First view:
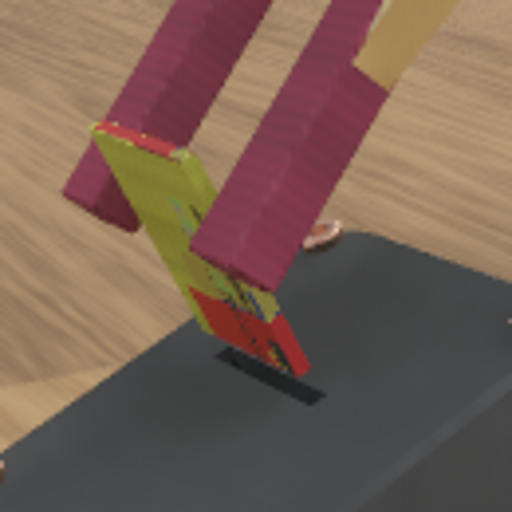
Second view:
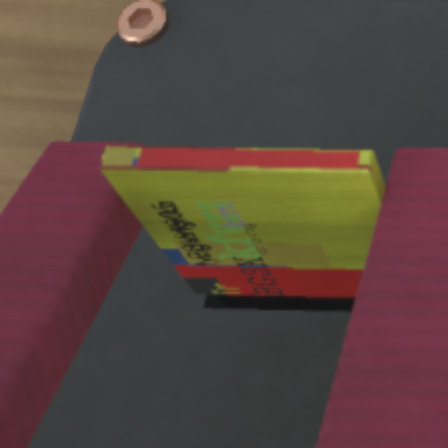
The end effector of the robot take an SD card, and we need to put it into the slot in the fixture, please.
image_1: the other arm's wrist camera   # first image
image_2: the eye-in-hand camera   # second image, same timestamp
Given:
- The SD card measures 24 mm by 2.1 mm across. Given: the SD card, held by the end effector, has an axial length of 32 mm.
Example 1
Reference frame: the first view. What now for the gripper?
It's lined up and straight, so push it straight in.
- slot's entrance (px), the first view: (268,374)
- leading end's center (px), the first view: (255,348)
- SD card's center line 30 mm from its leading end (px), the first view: (146,152)
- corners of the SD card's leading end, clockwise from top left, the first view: (202,330), (215,321), (311,368), (298,378)
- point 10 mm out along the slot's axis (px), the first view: (236,311)
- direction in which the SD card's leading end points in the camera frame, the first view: [0.38, 0.77, 0.52]
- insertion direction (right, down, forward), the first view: [0.35, 0.79, 0.50]
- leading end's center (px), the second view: (307,287)
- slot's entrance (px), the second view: (314,298)
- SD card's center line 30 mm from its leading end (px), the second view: (241,168)
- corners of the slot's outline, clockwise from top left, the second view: (208,284), (424,288), (421,313), (203,308)
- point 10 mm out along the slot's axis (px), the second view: (295,269)
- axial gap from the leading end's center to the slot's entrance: 4 mm
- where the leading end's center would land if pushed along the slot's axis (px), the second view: (314,298)
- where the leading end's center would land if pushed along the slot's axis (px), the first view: (268,374)
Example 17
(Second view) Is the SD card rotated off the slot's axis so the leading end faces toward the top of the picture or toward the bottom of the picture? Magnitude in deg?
down, 2°
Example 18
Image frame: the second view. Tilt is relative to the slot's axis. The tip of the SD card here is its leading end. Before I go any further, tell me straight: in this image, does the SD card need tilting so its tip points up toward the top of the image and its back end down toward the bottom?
Yes
